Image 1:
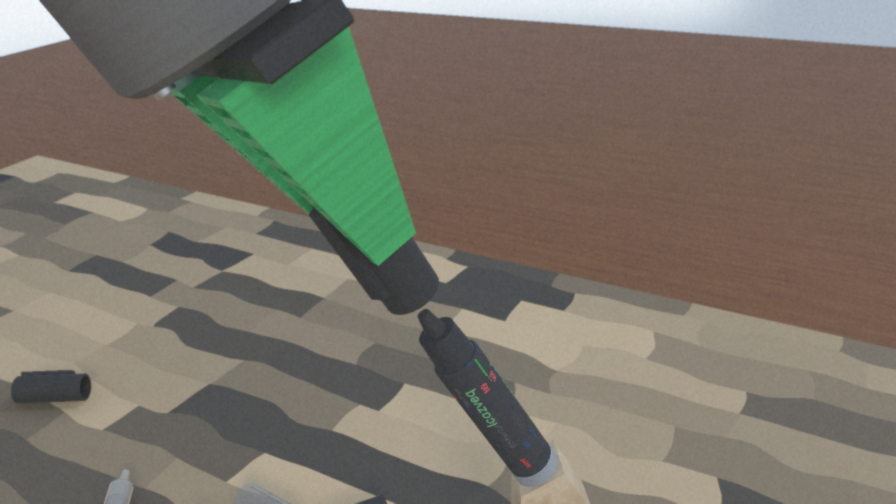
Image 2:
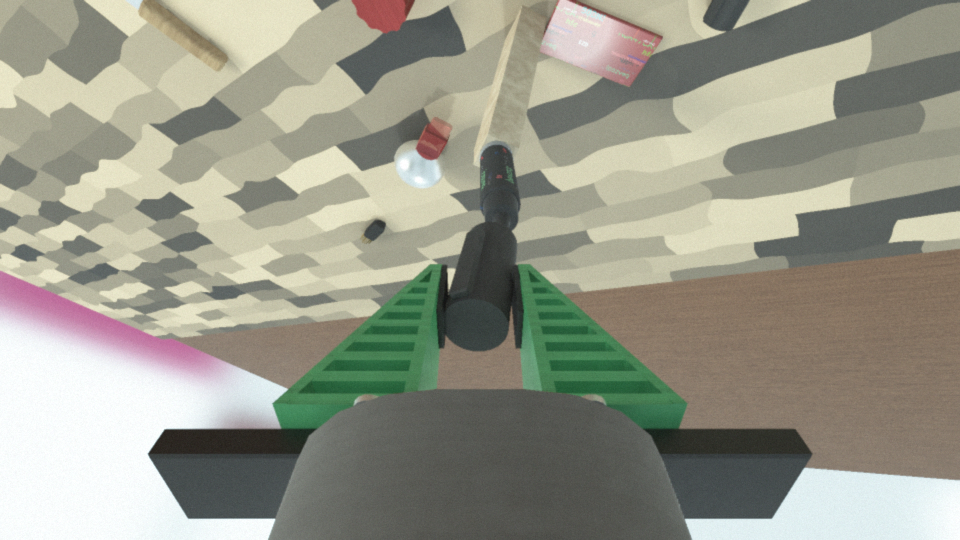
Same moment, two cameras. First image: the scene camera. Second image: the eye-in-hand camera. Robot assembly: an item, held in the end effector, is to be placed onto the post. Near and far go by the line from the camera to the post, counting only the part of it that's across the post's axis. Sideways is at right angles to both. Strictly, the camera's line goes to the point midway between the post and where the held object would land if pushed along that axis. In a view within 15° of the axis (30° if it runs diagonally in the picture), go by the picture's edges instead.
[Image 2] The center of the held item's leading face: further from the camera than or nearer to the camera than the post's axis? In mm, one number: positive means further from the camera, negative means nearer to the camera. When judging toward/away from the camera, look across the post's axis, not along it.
0.1

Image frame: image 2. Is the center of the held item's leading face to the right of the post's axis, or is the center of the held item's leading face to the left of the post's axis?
Left

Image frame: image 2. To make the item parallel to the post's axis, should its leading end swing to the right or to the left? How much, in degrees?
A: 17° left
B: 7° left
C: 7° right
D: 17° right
B

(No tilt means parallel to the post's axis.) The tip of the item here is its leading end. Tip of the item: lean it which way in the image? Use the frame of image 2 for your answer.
Left
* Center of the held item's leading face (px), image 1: (412, 292)
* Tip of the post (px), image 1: (423, 313)
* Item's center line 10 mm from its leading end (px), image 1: (396, 269)
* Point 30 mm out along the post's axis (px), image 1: (368, 239)
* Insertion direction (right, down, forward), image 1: [0.50, 0.73, 0.46]
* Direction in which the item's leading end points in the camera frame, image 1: [0.44, 0.70, 0.56]
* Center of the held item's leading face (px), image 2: (491, 244)
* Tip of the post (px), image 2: (502, 229)
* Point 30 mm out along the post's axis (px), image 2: (506, 276)
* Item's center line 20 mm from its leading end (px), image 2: (484, 277)
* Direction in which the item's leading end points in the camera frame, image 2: [0.12, -0.54, 0.83]
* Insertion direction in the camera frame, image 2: [0.00, -0.54, 0.84]
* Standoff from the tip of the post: 10.0 mm
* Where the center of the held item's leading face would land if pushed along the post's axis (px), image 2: (490, 230)
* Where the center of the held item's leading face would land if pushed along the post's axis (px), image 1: (430, 316)

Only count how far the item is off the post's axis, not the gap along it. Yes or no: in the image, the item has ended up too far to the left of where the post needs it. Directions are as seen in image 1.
No

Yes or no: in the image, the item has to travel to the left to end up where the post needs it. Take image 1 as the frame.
Yes
